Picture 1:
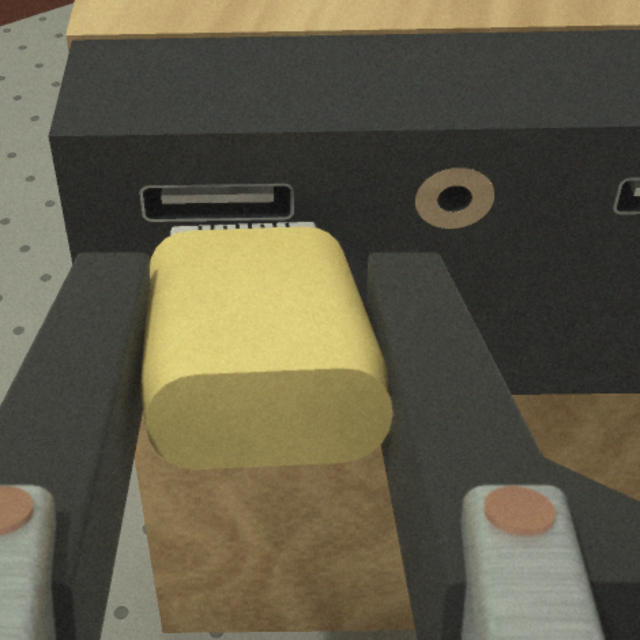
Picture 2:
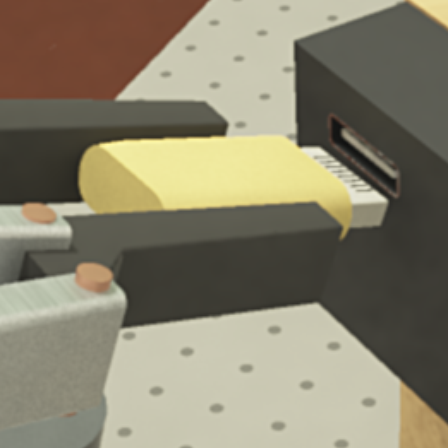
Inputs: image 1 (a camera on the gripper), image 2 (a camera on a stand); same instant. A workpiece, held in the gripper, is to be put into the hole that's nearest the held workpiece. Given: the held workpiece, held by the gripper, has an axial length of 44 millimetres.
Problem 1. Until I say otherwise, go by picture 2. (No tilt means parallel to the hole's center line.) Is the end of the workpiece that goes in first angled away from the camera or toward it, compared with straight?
away
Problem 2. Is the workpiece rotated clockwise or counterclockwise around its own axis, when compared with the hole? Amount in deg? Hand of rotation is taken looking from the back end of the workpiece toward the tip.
1° clockwise
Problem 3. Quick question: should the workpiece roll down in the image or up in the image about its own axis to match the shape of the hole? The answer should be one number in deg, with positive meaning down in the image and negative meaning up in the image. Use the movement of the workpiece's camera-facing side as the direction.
-1
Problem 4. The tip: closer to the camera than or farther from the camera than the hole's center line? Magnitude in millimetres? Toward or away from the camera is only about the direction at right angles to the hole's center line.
1.2 mm closer
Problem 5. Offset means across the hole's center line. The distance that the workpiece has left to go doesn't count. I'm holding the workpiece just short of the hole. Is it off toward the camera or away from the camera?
It's off toward the camera.
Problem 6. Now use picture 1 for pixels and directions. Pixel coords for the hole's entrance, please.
[217, 202]
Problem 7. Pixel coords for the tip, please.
[243, 240]
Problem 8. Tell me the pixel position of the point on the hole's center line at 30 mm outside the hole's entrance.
[209, 383]
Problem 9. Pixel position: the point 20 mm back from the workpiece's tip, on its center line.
[253, 306]
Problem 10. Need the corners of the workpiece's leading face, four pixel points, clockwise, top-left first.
[171, 225], [314, 221], [314, 254], [172, 259]
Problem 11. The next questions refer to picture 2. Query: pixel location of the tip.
[349, 186]
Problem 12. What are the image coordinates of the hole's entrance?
[363, 154]
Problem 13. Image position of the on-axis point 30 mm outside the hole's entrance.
[198, 217]
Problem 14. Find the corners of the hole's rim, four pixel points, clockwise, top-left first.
[330, 114], [397, 169], [397, 197], [330, 141]
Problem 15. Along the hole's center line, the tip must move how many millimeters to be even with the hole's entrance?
4.9 mm
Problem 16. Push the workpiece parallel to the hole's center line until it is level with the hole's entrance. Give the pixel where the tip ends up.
[375, 175]
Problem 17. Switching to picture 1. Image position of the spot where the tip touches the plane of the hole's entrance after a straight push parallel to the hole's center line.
[243, 214]
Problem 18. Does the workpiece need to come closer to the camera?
Yes.
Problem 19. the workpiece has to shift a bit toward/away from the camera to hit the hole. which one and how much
toward, 1.9 mm
